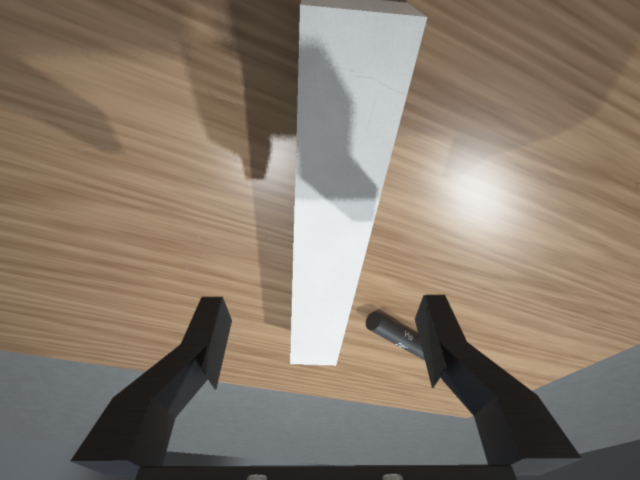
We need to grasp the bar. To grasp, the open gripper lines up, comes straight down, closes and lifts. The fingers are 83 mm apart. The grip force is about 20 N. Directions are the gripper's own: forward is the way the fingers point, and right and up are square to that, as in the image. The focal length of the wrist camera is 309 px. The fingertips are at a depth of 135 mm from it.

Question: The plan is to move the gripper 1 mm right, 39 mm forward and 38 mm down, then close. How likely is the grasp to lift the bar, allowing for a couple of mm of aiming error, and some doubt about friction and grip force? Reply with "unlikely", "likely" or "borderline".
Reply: borderline

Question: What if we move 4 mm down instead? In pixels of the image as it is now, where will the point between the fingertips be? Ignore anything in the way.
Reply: [323, 313]

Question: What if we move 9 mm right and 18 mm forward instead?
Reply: [342, 274]

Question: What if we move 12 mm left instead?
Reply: [295, 308]

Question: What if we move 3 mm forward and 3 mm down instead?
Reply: [323, 307]

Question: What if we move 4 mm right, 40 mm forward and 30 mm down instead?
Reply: [328, 279]

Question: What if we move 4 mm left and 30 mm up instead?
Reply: [310, 261]

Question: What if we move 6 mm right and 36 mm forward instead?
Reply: [334, 249]

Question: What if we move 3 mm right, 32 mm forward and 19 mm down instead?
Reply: [327, 278]
